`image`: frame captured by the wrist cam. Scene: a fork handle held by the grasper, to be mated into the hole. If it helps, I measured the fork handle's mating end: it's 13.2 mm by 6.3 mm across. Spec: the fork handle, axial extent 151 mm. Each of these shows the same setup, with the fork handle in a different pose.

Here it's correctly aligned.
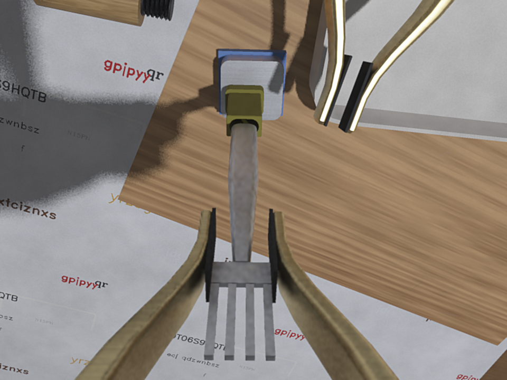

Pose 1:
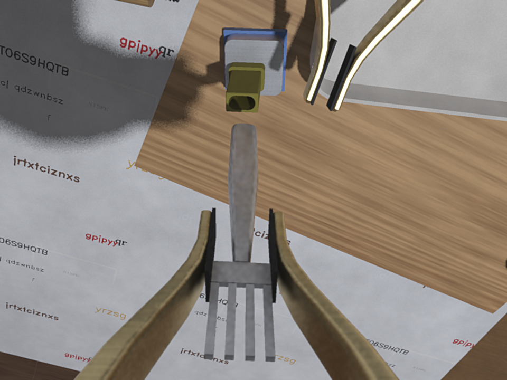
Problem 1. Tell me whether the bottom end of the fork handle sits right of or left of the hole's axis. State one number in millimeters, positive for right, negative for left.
4
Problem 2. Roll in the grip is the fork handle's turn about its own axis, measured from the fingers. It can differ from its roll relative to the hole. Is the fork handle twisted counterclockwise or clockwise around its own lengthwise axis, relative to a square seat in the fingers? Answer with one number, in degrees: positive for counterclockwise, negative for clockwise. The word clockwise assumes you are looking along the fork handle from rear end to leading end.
-2
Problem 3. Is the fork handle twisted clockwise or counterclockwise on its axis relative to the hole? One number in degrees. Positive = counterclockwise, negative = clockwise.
-3
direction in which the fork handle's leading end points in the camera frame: [-0.01, -0.51, 0.86]

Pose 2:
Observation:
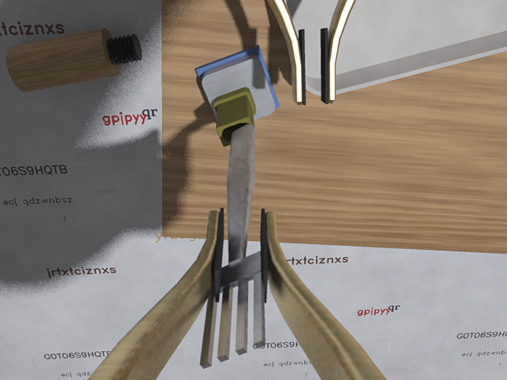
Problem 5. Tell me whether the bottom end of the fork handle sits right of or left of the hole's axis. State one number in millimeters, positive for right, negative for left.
4
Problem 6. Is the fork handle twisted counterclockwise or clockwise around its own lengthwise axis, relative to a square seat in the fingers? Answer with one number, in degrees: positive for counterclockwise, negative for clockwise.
30
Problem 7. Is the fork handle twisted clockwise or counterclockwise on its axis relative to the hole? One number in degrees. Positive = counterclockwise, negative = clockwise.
9
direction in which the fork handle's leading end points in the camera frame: [0.00, -0.49, 0.87]
